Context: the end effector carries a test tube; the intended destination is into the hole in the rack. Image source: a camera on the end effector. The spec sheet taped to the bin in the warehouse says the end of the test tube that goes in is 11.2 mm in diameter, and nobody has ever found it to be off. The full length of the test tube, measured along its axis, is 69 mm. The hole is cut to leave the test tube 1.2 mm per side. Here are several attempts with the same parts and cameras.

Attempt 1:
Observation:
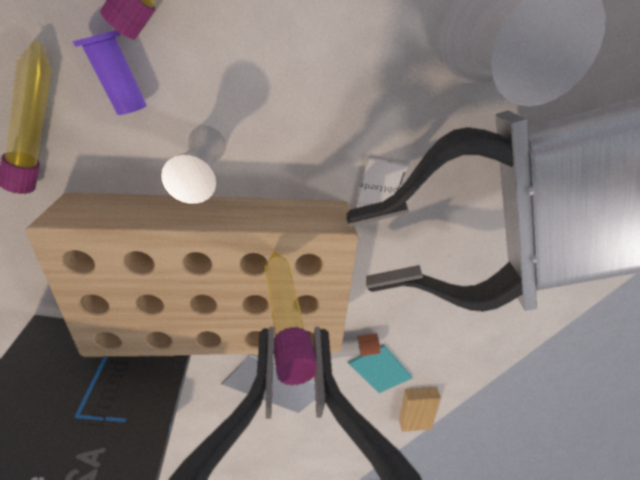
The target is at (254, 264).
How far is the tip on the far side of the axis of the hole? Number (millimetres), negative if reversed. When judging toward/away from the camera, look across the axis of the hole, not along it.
-7.5

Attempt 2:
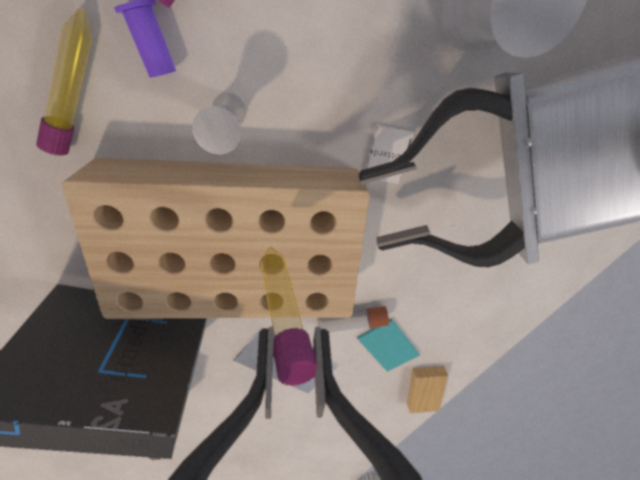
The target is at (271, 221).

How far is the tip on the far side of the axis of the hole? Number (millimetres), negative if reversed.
3.1

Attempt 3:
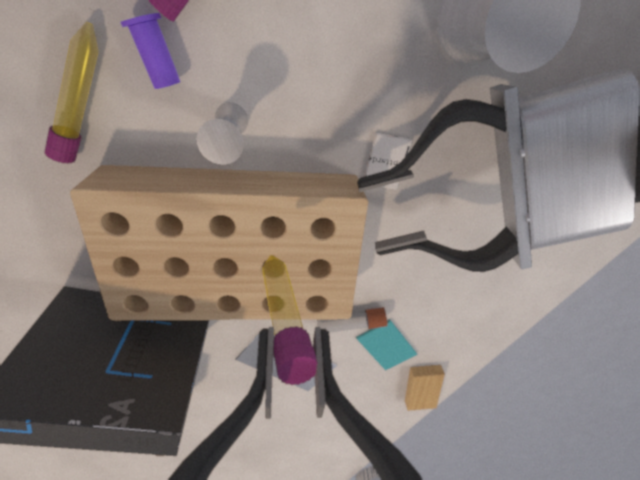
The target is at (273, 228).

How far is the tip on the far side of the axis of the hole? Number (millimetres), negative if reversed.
1.9
